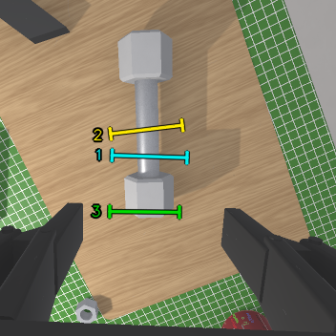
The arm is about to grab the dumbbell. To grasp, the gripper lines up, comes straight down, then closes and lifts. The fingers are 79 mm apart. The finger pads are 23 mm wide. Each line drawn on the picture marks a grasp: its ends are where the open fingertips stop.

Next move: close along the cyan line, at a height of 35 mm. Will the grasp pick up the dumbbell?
No.
